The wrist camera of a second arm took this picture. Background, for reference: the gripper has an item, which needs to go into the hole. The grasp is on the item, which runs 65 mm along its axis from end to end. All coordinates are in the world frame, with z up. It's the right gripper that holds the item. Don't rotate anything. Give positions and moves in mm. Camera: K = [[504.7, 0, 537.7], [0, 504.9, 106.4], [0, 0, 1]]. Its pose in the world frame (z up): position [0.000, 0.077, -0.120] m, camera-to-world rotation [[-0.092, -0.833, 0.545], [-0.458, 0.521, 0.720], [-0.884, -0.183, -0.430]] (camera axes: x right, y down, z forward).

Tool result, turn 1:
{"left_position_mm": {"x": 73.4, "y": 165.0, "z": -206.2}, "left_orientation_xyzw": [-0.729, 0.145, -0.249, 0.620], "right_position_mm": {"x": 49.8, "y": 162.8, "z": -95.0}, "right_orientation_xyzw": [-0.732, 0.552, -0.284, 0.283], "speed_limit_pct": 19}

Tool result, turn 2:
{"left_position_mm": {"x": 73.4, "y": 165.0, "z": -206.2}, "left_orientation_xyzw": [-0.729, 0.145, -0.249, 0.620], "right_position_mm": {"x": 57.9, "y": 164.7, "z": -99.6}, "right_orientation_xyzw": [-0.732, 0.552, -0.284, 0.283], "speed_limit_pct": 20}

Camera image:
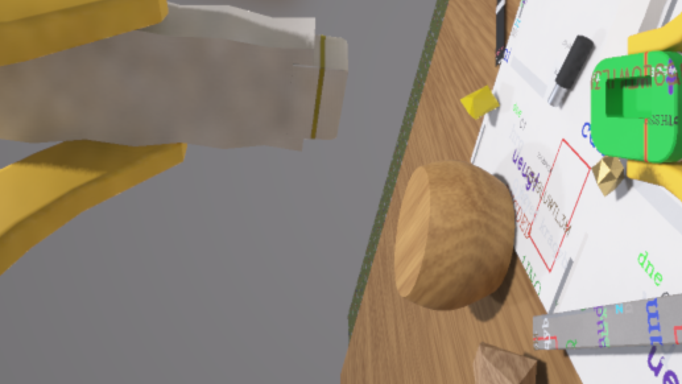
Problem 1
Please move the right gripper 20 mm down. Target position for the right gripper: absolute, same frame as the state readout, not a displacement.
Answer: {"x": 57.9, "y": 164.7, "z": -119.6}
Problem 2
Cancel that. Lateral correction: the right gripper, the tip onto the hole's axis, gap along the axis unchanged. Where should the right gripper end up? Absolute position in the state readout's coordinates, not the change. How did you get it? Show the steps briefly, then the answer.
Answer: Now at {"x": 57.9, "y": 164.7, "z": -99.6}
Move by {"x": 0.2, "y": 1.8, "z": -0.1}
x: 57.9 + 0.2 = 58.1
y: 164.7 + 1.8 = 166.5
z: -99.6 - 0.1 = -99.7
Final answer: {"x": 58.1, "y": 166.5, "z": -99.7}
